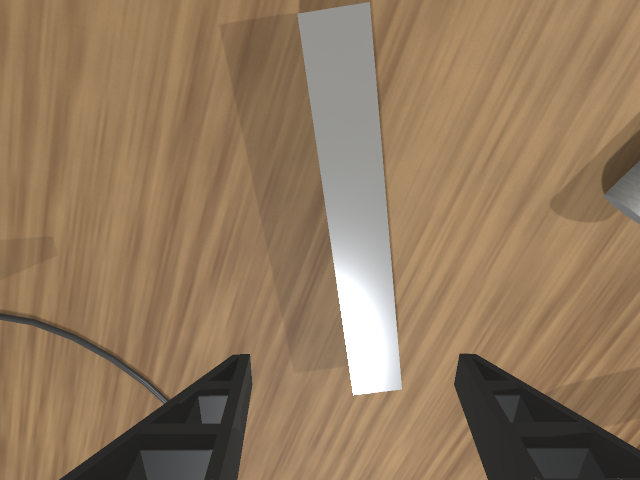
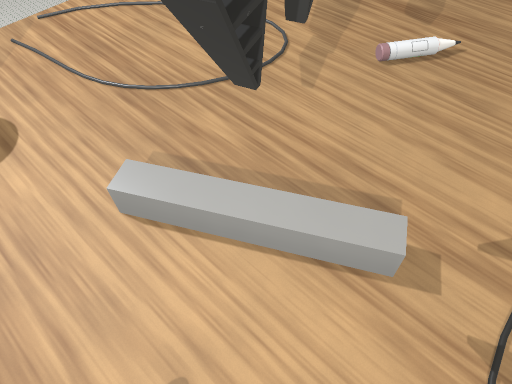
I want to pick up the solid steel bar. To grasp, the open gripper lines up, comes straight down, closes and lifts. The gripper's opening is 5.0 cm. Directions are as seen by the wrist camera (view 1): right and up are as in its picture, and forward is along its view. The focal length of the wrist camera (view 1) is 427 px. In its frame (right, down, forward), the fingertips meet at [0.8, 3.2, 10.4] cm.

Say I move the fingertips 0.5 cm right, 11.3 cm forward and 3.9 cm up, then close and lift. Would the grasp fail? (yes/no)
no

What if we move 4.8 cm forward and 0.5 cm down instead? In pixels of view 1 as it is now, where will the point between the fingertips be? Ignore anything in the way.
[343, 343]
